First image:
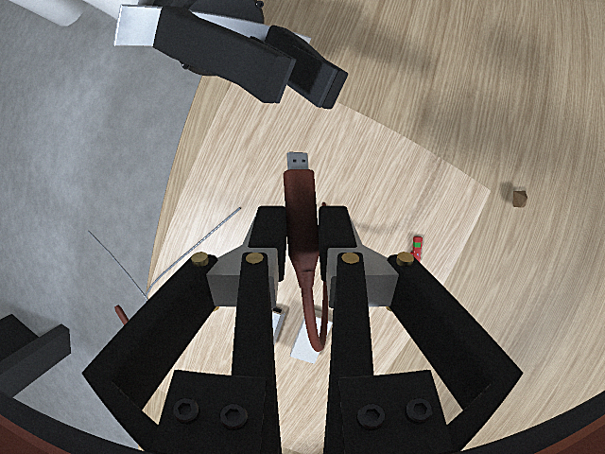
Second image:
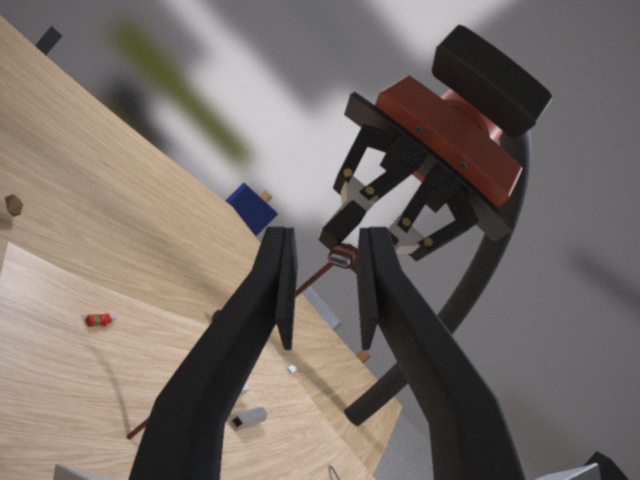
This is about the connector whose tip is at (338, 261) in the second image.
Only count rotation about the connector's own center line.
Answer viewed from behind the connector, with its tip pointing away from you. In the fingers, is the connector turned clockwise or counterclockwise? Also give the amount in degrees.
24° clockwise

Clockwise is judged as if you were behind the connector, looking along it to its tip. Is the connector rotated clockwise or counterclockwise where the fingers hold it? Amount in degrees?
24° clockwise

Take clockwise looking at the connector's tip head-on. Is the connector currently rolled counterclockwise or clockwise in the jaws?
counterclockwise

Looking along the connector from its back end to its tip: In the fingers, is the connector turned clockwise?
yes
